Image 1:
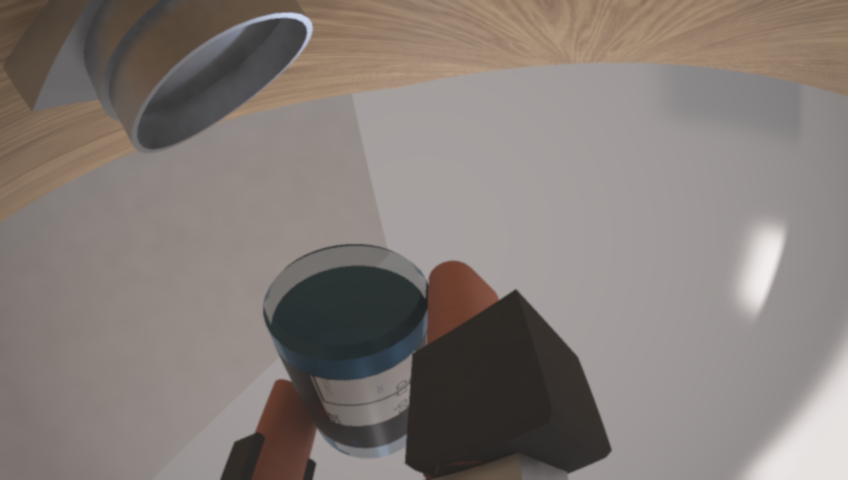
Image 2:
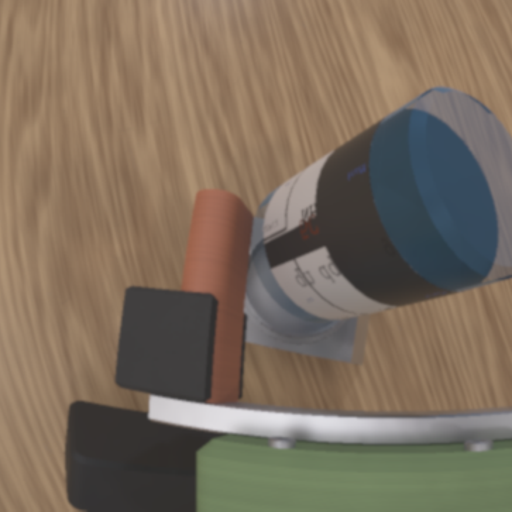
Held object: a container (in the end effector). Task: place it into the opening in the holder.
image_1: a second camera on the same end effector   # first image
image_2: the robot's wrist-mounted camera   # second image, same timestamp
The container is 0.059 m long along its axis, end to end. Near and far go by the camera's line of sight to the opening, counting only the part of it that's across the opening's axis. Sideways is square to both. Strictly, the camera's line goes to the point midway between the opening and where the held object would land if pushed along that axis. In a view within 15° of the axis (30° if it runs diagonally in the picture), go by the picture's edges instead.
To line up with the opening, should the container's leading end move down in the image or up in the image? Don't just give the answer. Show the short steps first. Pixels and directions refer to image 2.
Leading end at [311, 252], opening at [298, 278]
Gap along the axis ≈ 51.6 mm
Pushed straight in, it lands at [306, 285]
Its miss has a component of 5.8 px down in the image
Scale that way ≈ 2.55 px/mm
Offset = 5.8 / 2.55 = 2.3 mm
So: up

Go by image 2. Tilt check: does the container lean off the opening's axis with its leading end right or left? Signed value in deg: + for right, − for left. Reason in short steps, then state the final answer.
Leading end at [311, 252]
50 mm back along its center line: [453, 191]
If it were straight, that would be at [322, 180]
The difference has a component of 139.4 px right
At about 5.32 px/mm, that's 139.4 / 5.32 = 26.2 mm
Its rear end leans asin(26.2 / 50) = 32° that way, so its leading end points left
So: -32

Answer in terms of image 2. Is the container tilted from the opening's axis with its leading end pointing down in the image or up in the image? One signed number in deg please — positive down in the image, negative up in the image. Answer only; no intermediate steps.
+4
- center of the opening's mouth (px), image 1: [223, 86]
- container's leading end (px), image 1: [343, 285]
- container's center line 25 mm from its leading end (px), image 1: [356, 353]
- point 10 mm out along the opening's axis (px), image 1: [246, 122]
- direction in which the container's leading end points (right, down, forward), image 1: [0.02, -0.85, -0.53]
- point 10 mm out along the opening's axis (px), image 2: [298, 273]
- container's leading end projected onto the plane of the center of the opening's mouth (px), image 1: [208, 97]

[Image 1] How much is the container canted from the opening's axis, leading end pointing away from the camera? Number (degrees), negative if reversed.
-22

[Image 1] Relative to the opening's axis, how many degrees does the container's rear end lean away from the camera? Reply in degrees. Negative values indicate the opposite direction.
+22

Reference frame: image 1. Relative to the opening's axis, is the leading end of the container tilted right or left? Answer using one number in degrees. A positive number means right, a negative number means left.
+24
